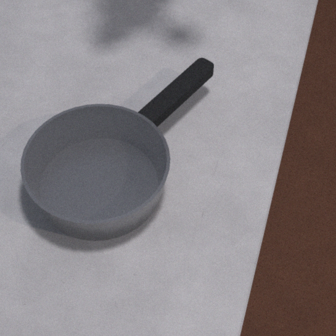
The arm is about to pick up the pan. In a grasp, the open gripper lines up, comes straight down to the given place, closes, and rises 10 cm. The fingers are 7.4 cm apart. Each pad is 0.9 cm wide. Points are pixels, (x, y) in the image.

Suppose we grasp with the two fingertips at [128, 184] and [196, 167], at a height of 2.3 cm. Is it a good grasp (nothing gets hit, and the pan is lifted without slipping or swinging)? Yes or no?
No
